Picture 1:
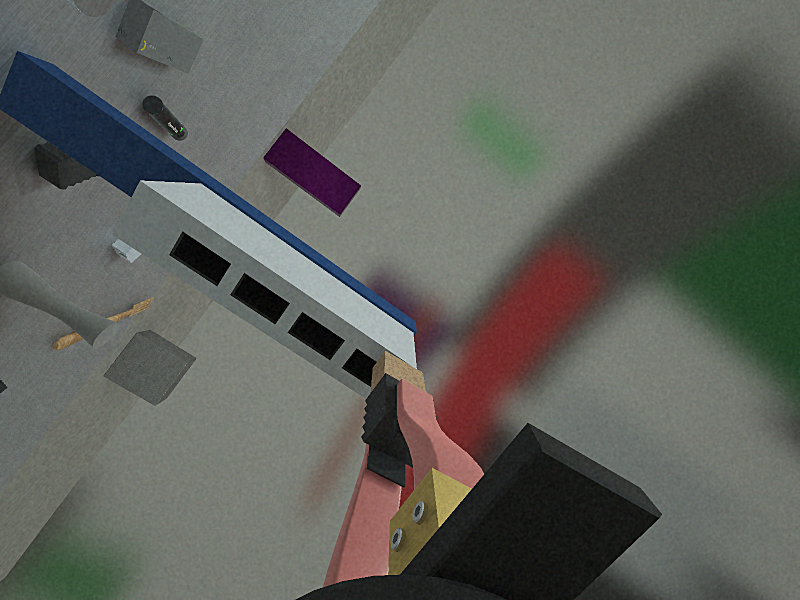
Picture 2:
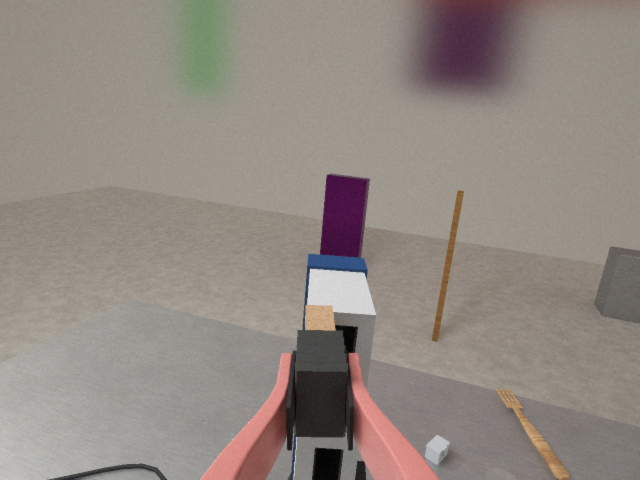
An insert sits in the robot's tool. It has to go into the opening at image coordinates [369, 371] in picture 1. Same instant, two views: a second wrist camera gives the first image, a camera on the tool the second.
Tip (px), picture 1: (398, 369)
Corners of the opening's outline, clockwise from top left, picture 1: (357, 350), (394, 375), (381, 391), (344, 367)
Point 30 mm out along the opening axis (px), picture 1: (363, 405)
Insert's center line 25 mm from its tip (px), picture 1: (399, 398)
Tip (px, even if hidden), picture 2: (318, 329)
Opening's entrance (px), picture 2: (339, 351)
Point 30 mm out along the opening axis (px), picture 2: (343, 395)
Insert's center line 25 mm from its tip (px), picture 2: (319, 359)
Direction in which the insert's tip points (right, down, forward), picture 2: [-0.02, -0.24, 0.97]
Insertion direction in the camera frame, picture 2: [0.00, -0.28, 0.96]
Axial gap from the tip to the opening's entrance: 1 mm
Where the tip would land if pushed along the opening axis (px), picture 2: (318, 328)
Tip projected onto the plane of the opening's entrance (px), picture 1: (398, 368)
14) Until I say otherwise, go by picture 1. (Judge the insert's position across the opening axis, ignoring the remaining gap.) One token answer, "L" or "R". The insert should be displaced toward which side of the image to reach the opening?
L
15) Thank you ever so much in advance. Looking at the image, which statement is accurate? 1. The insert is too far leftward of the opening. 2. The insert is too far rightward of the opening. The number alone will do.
2
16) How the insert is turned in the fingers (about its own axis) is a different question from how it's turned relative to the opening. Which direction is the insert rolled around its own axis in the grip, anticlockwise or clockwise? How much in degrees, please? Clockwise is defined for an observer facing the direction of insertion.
2° clockwise
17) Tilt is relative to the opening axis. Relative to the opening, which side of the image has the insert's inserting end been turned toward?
Left
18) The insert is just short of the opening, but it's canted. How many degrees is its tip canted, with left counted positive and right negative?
+2°
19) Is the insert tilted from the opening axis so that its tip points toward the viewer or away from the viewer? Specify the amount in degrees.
2° toward
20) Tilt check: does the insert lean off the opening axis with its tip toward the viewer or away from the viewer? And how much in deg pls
2° toward
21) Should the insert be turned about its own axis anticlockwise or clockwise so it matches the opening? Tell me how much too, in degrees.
3° clockwise
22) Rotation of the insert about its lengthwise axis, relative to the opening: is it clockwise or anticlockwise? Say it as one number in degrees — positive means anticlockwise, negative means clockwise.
3
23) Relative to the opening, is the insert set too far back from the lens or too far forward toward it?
Too far forward toward the lens, 3 mm.
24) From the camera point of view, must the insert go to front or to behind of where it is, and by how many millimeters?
To behind, 3 mm
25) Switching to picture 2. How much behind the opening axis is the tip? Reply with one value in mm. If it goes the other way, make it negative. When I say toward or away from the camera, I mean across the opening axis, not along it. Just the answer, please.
-11
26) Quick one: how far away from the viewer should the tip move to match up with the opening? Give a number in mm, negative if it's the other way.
11
